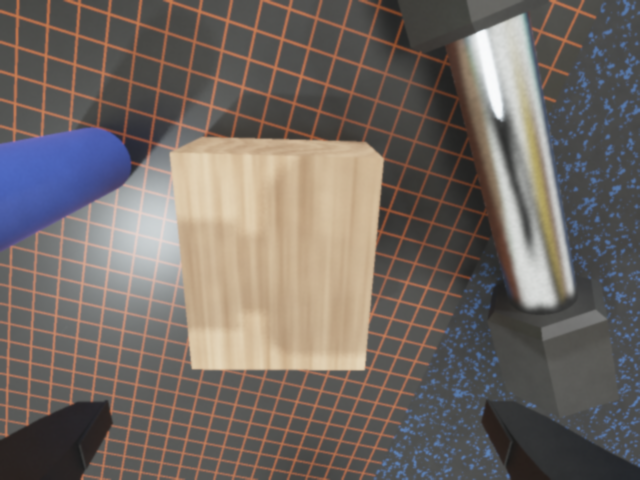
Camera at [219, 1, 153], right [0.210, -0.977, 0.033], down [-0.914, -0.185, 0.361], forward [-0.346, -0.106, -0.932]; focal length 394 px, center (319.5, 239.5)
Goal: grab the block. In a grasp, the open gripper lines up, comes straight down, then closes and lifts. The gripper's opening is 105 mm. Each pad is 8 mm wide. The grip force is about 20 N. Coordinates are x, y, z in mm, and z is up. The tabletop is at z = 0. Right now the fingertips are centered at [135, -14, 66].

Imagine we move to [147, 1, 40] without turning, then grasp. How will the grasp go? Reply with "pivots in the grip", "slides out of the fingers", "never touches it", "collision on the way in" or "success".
never touches it
